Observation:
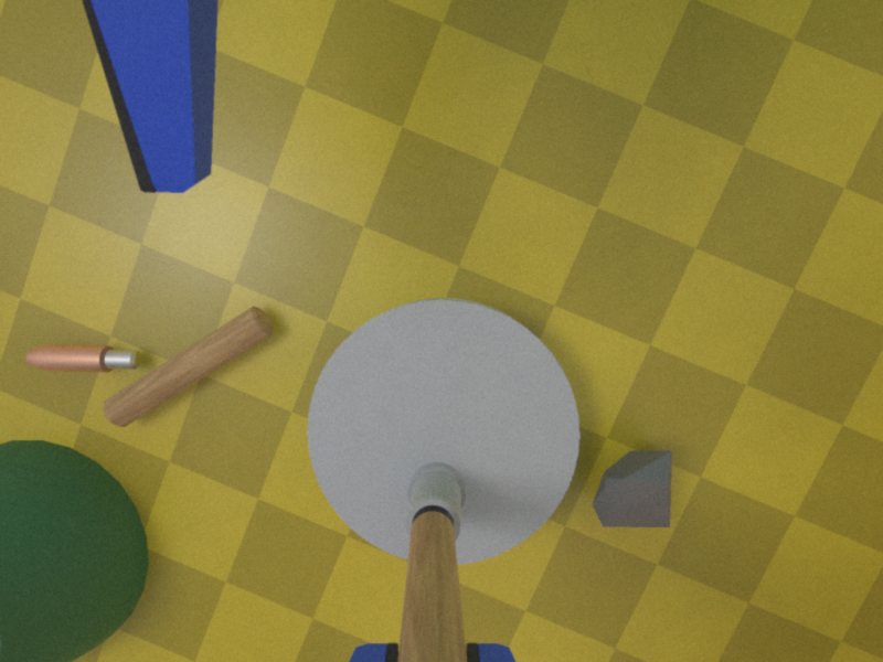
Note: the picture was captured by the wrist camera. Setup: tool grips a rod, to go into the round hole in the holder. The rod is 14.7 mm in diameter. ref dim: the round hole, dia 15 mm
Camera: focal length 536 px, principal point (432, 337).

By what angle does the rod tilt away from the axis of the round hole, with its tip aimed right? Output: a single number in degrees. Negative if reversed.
-2.6

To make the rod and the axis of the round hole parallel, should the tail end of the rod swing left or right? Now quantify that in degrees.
Left, 2.6°

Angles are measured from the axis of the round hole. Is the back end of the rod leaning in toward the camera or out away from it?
toward

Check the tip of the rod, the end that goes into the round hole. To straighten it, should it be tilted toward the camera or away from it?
Toward the camera

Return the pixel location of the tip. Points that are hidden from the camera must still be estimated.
(432, 531)

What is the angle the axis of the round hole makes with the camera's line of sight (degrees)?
25.8°

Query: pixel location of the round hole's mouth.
(433, 525)

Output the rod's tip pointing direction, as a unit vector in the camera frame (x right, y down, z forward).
[0.00, -0.04, 1.00]

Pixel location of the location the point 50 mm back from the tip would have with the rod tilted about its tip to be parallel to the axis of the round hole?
(421, 625)

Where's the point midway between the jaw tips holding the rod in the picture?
(432, 650)

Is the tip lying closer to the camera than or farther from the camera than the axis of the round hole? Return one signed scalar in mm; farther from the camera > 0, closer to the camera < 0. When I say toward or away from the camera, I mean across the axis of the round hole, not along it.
-0.1

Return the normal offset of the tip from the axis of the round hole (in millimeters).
0.1 mm
